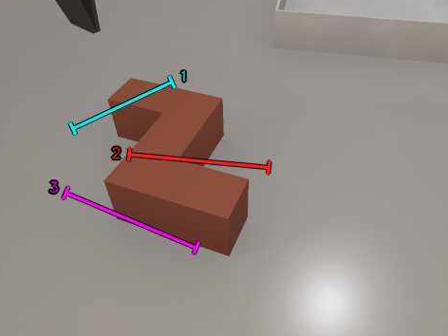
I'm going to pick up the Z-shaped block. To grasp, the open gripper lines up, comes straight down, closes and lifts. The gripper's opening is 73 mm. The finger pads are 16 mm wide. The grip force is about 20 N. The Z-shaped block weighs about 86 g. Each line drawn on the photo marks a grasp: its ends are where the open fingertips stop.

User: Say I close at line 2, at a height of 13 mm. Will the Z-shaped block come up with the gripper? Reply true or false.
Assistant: true
